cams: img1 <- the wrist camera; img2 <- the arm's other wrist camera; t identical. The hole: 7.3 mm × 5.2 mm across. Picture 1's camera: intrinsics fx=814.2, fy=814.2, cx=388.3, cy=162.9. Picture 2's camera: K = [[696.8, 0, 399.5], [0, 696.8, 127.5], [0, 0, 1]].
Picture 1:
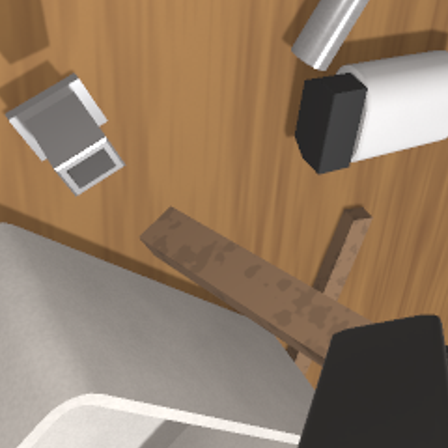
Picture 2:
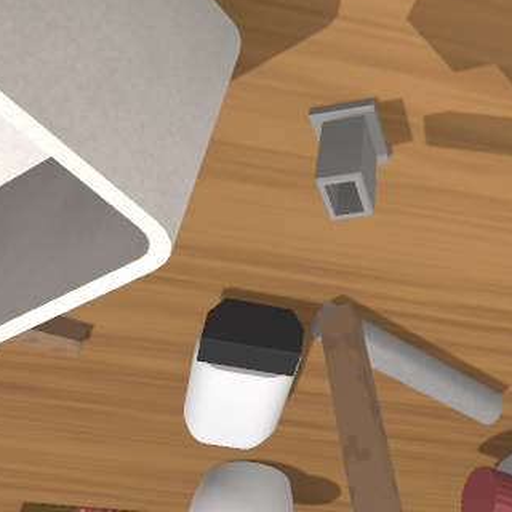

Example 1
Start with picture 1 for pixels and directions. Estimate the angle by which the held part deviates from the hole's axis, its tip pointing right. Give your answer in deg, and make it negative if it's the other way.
-14
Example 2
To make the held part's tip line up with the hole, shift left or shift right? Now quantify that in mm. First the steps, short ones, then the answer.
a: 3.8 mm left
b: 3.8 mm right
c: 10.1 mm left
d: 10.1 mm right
Tip at [162, 230], hole at [91, 168]
Gap along the axis ≈ 21.1 mm
Pushed straight in, it lands at [111, 157]
Its miss has a component of 22.6 px right
Scale that way ≈ 5.95 px/mm
Offset = 22.6 / 5.95 = 3.8 mm
=> a
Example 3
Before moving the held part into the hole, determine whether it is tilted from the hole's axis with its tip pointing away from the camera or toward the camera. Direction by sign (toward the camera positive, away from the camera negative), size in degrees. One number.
-12
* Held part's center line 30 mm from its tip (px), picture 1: [279, 303]
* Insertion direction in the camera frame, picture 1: [-0.59, -0.56, 0.58]
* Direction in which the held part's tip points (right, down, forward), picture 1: [-0.71, -0.28, 0.64]
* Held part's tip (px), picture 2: [339, 316]
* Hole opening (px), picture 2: [344, 198]
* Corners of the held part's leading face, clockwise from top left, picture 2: [316, 313], [348, 302], [360, 320], [330, 330]
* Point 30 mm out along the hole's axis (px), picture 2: [330, 354]
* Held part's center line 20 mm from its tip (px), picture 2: [367, 456]
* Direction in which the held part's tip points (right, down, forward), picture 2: [-0.24, -0.75, 0.62]
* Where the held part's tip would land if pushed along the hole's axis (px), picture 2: [348, 214]
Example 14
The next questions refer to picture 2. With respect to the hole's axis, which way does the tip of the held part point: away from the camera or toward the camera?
Toward
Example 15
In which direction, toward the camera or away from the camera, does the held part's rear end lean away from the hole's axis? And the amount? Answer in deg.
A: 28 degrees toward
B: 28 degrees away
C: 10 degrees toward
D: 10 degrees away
D
